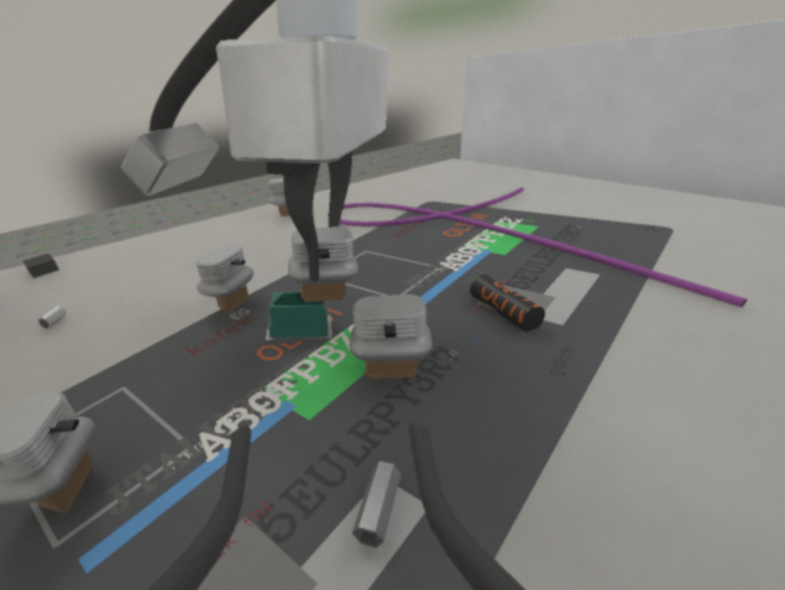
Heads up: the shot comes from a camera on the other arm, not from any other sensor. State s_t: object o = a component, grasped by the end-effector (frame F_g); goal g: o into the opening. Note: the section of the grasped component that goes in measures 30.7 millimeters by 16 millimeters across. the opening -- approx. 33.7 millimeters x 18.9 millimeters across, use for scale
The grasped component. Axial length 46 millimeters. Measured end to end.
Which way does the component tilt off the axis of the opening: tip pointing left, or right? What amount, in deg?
0°
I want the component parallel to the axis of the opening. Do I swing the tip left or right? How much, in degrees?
0°
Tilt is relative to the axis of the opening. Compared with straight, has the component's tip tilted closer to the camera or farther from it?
Farther from the camera.
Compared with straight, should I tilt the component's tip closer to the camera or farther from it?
Closer to the camera.
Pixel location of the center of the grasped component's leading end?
(323, 295)
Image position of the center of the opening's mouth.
(297, 298)
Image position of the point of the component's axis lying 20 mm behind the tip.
(322, 270)
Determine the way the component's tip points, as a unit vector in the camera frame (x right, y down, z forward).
[0.01, 0.82, 0.57]
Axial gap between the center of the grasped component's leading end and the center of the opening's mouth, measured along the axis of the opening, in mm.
0.5 mm
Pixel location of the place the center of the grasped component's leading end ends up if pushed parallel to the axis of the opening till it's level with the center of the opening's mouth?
(323, 296)
